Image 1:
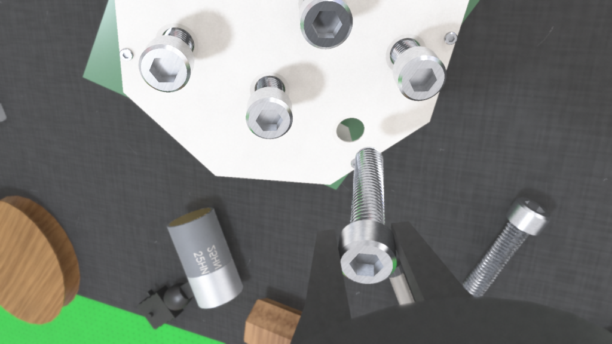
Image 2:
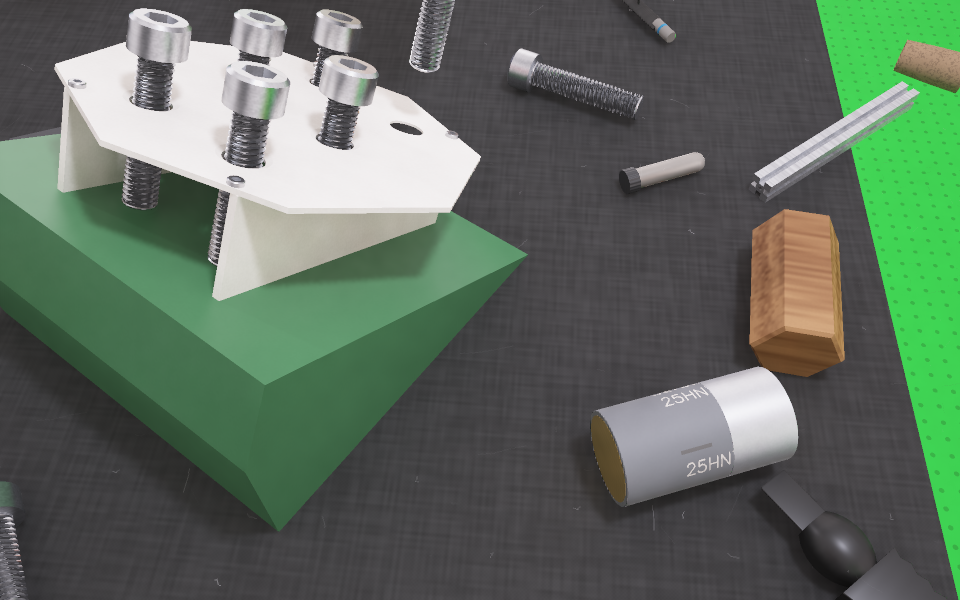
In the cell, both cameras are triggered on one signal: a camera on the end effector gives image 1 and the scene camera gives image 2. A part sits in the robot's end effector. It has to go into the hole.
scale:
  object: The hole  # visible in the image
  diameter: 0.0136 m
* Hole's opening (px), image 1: [350, 131]
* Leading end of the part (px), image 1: [368, 157]
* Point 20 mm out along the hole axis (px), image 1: [357, 154]
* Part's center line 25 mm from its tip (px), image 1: [368, 191]
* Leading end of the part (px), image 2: [423, 65]
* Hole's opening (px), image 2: [407, 125]
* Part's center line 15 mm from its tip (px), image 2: [432, 28]
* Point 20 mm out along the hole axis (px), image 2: [420, 77]
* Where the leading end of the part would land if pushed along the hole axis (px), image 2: [408, 122]
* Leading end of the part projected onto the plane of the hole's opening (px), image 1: [360, 130]
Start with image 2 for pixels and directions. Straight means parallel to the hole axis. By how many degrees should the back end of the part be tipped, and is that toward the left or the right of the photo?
2°, toward the right.
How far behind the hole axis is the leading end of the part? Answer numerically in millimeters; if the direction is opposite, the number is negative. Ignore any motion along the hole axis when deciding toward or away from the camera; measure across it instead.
4.6
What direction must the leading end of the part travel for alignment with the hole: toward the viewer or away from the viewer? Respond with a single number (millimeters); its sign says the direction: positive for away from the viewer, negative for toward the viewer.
-4.6
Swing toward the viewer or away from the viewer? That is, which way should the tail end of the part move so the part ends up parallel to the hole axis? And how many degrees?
10 degrees away
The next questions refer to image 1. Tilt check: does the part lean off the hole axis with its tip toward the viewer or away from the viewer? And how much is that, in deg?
5 degrees away
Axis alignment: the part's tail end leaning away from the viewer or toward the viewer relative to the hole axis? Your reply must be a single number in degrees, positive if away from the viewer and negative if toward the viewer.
-5
